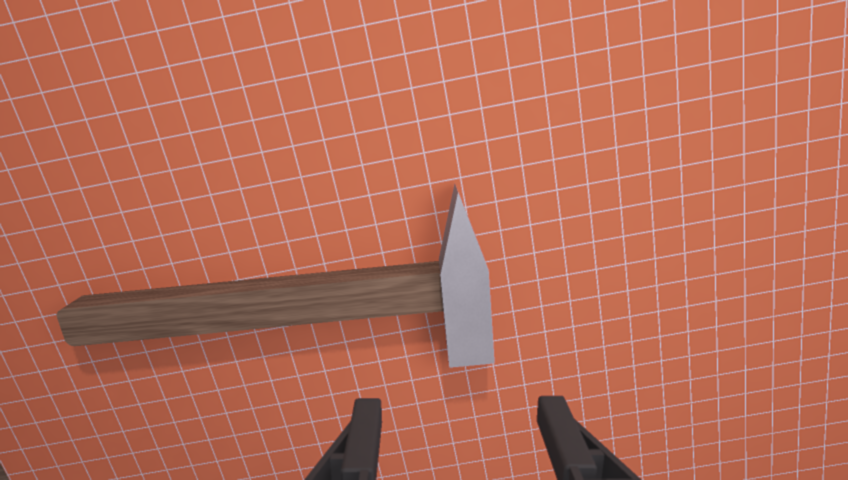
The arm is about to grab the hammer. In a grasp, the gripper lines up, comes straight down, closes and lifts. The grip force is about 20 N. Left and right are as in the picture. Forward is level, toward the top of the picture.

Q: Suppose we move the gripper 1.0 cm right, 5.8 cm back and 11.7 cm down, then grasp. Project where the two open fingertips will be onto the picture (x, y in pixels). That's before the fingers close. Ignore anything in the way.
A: (418, 365) and (497, 364)

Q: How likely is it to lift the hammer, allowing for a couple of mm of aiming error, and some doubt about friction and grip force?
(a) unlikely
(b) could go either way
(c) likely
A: a

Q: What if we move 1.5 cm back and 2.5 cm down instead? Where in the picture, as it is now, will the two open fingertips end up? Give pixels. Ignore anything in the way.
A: (388, 401) and (516, 399)

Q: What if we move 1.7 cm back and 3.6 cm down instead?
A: (390, 387) and (509, 385)
